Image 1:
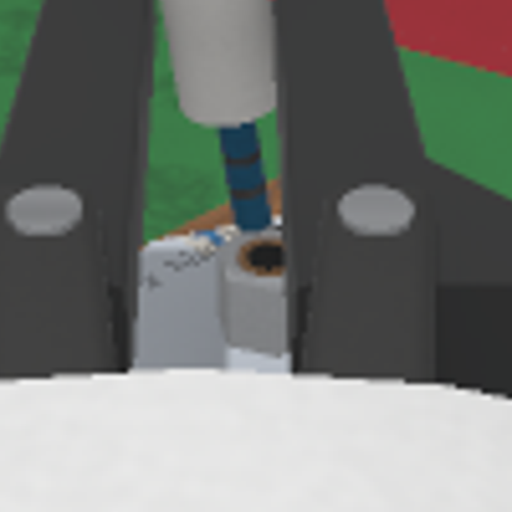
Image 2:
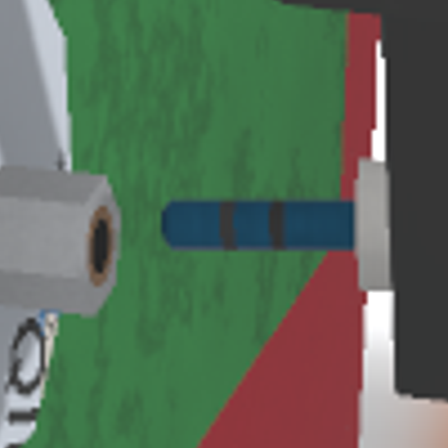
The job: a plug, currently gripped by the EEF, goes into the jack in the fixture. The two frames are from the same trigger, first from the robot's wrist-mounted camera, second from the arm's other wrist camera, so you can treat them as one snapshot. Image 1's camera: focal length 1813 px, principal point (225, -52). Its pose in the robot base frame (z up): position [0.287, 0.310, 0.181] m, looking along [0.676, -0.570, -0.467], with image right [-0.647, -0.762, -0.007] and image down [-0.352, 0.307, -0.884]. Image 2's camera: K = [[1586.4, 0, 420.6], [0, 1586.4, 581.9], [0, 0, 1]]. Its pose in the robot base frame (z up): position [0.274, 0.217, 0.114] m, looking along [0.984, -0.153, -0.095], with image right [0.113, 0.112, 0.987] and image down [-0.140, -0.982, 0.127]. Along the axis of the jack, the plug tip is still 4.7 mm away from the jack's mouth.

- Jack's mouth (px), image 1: (268, 257)
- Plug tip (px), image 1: (253, 225)
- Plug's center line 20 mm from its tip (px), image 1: (221, 37)
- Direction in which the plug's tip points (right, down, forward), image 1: [0.15, 0.87, 0.47]
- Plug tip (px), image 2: (164, 224)
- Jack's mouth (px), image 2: (100, 246)
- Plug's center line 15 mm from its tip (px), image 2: (374, 225)
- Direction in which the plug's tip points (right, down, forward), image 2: [-1.00, -0.01, 0.03]
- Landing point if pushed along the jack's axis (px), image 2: (101, 217)
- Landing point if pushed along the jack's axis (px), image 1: (253, 267)
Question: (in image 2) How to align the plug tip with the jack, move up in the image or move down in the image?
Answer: Down
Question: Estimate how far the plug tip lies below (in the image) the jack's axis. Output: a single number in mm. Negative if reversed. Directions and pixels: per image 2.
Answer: -2
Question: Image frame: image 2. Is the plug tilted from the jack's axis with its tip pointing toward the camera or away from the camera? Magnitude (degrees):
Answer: Toward, 5 deg
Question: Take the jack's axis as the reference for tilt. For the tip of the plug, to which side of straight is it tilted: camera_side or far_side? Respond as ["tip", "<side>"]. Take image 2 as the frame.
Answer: ["tip", "camera_side"]
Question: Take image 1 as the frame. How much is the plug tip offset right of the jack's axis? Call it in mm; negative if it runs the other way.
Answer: -1
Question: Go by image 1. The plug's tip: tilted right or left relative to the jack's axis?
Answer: Right
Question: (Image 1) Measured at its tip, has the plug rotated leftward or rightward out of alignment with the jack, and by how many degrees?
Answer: Rightward, 8°
